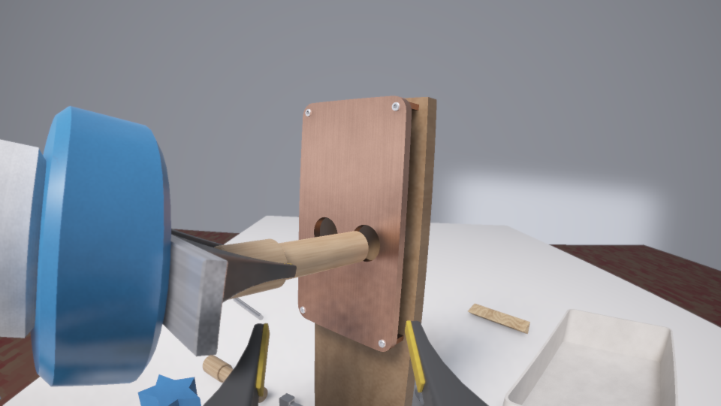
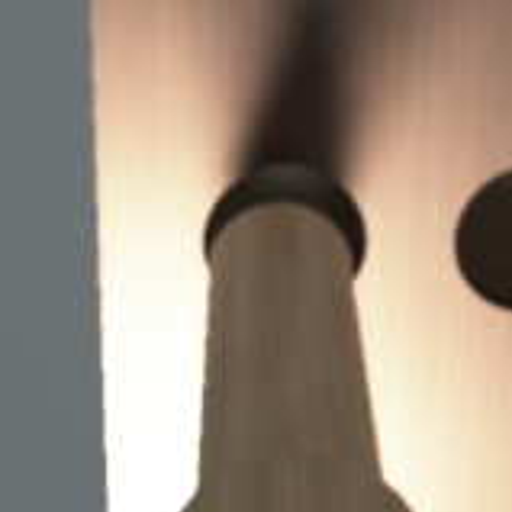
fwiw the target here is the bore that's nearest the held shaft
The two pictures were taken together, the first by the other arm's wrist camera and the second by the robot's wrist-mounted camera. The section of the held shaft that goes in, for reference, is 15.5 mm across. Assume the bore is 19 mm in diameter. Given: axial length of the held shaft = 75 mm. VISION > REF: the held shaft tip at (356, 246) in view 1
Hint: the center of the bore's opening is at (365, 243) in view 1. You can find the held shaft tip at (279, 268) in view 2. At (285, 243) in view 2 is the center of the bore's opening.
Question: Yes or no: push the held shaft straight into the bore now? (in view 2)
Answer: Yes. It's lined up and straight, so slide it straight in.

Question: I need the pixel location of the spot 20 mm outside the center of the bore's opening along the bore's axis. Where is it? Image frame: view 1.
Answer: (337, 248)

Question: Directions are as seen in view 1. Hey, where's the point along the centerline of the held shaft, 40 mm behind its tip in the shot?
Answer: (293, 259)

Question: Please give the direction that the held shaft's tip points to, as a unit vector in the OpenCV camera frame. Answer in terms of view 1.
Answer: [0.65, -0.05, 0.76]

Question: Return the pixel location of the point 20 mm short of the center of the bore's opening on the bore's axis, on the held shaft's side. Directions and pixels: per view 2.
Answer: (289, 327)

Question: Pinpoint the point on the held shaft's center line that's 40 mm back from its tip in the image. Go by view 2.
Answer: (289, 483)

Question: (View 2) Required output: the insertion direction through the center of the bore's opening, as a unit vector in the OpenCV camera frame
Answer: [-0.09, -0.32, 0.94]

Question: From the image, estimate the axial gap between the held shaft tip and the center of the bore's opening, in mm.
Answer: 7.6 mm

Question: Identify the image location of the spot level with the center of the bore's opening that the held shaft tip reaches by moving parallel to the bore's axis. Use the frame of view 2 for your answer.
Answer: (278, 239)

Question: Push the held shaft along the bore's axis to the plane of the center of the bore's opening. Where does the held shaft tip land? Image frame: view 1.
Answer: (366, 244)
